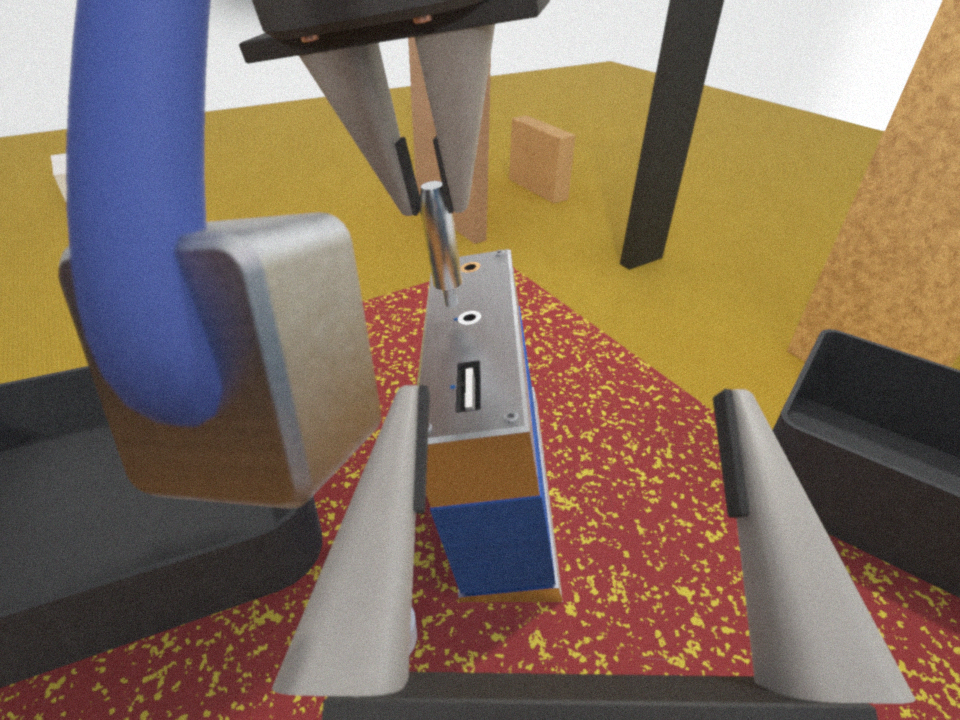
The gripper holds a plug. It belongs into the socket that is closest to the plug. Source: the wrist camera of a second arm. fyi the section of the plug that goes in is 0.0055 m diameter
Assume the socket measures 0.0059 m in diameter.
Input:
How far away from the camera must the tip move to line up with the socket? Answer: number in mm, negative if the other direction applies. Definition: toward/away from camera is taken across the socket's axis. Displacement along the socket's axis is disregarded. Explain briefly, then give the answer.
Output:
Tip at (451, 305), socket at (469, 317)
Gap along the axis ≈ 6.9 mm
Pushed straight in, it lands at (455, 319)
Its miss has a component of 1.8 px farther from the camera
Scale that way ≈ 1.3 px/mm
Offset = 1.8 / 1.3 = 1.4 mm
Final answer: -1.4

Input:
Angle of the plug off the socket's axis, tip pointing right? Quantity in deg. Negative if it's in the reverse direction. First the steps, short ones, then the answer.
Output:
Tip at (451, 305)
50 mm back along its center line: (432, 188)
If it were straight, that would be at (424, 190)
The difference has a component of 8.1 px right
At about 2.77 px/mm, that's 8.1 / 2.77 = 2.9 mm
Its rear end leans asin(2.9 / 50) = 3° that way, so its tip points left
Final answer: -3

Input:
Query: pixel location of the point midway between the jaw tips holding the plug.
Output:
(435, 211)

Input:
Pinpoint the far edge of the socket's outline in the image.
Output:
(468, 314)

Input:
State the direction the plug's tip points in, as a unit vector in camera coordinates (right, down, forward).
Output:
[0.11, 0.78, 0.61]

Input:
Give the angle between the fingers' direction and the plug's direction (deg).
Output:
3

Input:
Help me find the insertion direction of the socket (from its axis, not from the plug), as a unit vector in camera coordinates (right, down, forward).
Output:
[0.17, 0.77, 0.61]

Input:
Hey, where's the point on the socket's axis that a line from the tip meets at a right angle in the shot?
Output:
(466, 304)

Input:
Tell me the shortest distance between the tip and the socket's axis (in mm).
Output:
6.2
